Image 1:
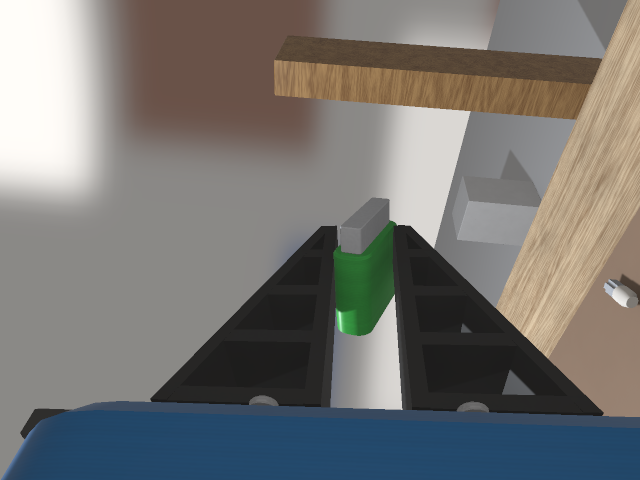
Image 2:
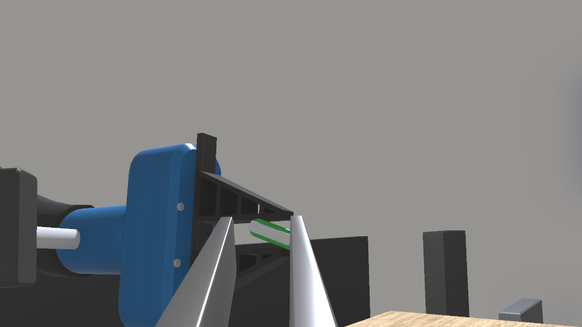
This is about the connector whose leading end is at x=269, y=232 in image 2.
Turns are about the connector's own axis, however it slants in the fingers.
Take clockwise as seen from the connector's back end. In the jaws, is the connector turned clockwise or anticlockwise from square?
anticlockwise

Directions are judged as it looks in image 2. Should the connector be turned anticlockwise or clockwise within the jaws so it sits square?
anticlockwise

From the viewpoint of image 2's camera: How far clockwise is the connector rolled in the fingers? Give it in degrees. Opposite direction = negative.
20
